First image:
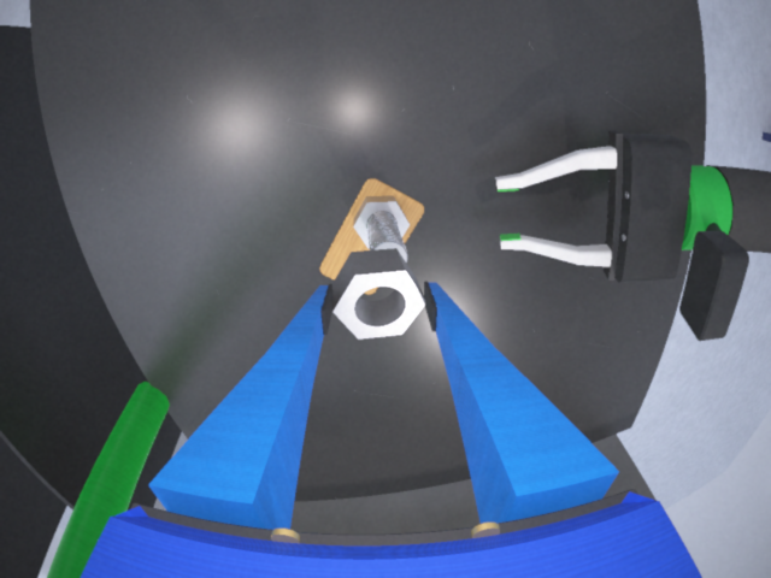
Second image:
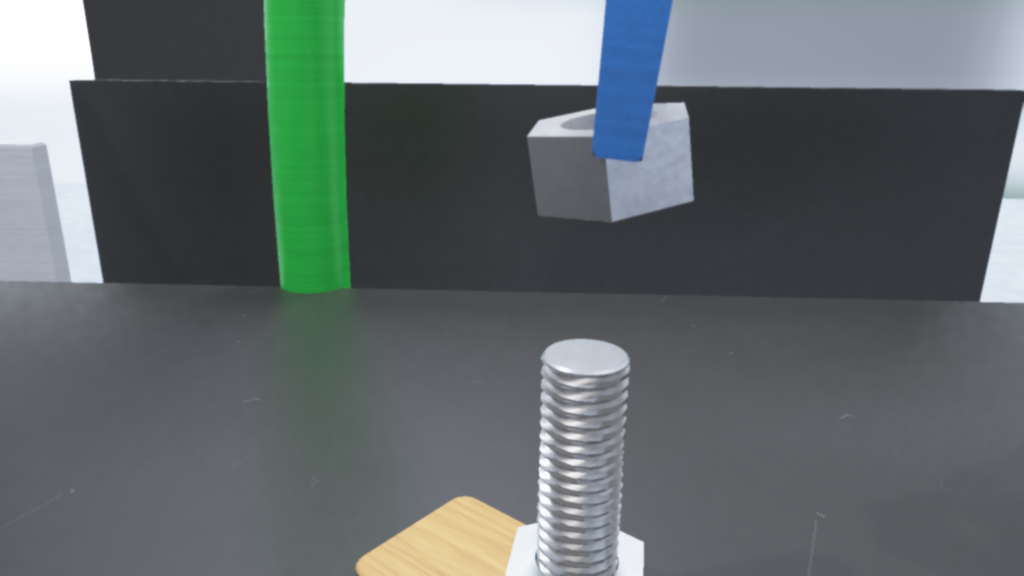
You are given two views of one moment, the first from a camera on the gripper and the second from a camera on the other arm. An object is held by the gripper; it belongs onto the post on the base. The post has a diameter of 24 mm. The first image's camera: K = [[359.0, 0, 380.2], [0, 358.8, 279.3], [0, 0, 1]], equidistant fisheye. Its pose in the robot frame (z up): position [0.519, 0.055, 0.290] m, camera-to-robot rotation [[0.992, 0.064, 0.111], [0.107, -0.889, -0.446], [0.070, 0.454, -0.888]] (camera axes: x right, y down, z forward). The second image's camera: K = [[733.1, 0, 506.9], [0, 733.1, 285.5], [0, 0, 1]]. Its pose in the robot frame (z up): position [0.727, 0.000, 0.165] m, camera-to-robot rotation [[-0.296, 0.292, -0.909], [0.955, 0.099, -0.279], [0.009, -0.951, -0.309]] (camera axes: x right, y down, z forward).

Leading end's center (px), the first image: [374, 282]
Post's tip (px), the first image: [389, 258]
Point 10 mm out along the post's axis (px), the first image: [391, 265]
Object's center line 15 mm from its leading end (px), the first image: [378, 300]
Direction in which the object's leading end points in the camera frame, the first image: [-0.16, -0.57, 0.81]
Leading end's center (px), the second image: [615, 197]
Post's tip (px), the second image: [585, 354]
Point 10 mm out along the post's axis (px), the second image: [587, 319]
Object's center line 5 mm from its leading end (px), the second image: [613, 178]
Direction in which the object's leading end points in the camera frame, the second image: [0.15, 0.92, 0.36]
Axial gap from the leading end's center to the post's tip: 40.4 mm
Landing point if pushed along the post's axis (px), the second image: [607, 339]
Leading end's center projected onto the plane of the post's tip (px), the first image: [370, 251]
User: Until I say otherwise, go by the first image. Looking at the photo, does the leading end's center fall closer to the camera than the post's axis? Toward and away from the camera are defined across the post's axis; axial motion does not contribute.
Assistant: Yes
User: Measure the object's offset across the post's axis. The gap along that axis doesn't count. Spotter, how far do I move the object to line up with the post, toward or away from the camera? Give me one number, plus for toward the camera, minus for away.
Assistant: -6.9 mm
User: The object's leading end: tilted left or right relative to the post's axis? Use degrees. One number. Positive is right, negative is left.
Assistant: -4
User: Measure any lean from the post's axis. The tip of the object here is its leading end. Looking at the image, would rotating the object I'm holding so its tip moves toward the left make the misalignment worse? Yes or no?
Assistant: Yes
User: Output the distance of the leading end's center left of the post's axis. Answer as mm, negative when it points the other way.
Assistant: 10.6
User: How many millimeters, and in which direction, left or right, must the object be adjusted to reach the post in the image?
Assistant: 10.6 mm, right
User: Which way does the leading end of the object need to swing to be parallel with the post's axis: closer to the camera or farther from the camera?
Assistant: Farther
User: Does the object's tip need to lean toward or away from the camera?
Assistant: It needs to lean away from the camera.
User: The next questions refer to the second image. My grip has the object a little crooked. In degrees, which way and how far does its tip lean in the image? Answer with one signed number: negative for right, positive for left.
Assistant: -8°
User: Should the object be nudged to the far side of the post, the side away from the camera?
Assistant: No
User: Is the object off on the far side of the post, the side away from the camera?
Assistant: Yes
